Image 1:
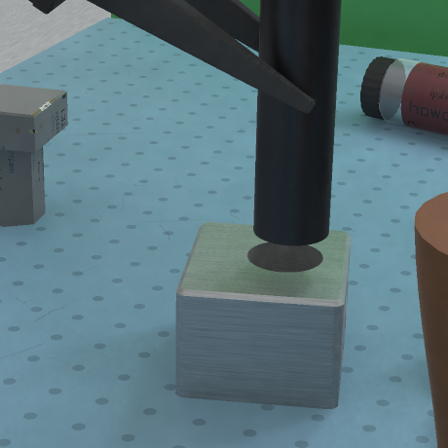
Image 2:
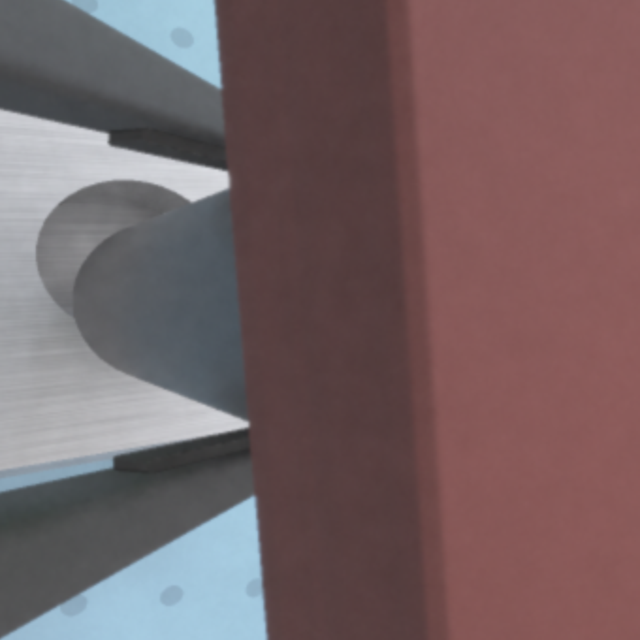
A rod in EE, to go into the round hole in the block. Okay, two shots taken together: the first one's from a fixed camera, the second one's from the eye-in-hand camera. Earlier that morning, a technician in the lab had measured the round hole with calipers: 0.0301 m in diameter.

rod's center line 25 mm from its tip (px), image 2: [211, 301]
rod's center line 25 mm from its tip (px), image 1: [293, 169]
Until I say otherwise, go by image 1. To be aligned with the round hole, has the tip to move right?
no
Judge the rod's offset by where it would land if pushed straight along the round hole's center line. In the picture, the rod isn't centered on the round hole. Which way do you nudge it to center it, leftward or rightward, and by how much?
Leftward, 2 mm
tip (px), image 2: [173, 301]
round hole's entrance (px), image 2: [136, 258]
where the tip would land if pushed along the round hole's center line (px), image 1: [289, 265]
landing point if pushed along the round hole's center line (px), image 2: [155, 301]
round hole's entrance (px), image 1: [285, 256]
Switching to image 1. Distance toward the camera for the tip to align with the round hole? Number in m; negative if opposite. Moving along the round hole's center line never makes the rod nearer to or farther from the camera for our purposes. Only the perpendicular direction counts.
-0.009
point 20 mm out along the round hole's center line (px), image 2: [159, 253]
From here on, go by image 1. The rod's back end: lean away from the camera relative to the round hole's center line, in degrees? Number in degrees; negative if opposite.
0.0
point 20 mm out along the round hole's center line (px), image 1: [287, 209]
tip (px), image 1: [291, 230]
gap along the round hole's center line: 0.015 m
